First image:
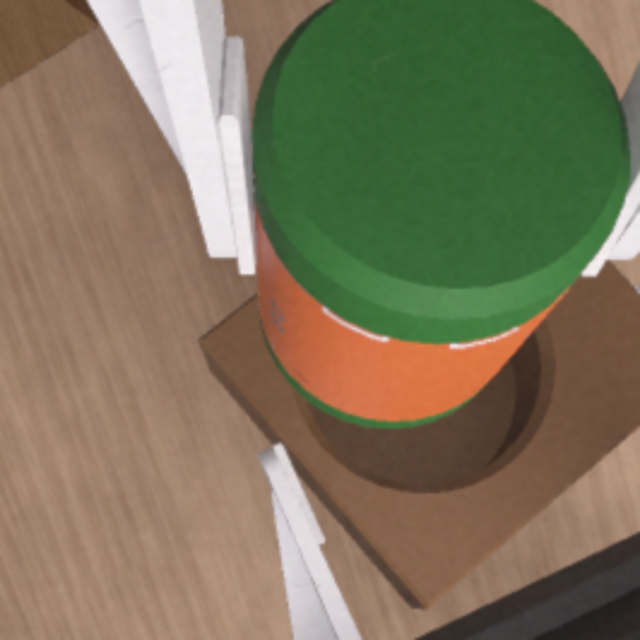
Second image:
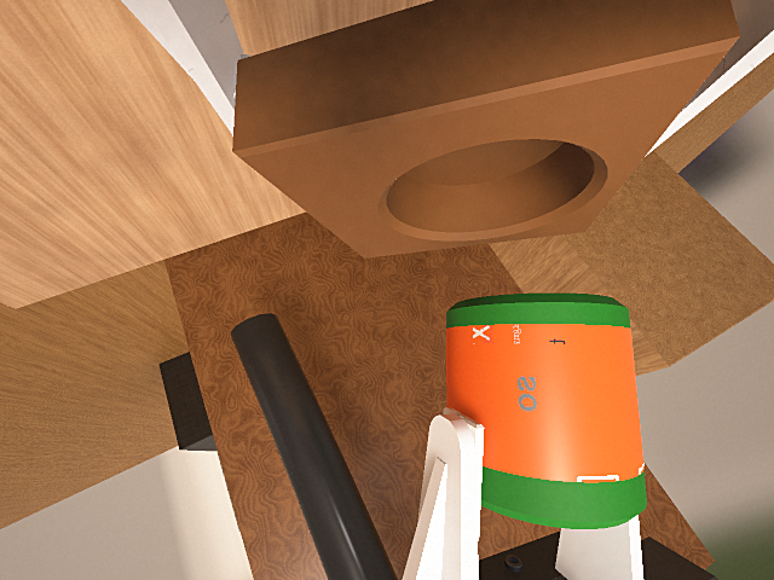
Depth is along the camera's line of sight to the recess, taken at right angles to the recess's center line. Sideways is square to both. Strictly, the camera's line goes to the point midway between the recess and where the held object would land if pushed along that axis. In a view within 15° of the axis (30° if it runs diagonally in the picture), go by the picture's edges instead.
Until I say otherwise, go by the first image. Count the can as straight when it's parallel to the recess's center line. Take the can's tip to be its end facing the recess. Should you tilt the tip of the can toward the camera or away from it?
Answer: away

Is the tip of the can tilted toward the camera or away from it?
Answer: toward

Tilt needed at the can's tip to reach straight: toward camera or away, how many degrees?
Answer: Away, 4°

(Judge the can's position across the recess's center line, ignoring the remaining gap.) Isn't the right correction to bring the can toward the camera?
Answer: No

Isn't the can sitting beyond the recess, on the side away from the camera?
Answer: No

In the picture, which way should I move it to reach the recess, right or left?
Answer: right
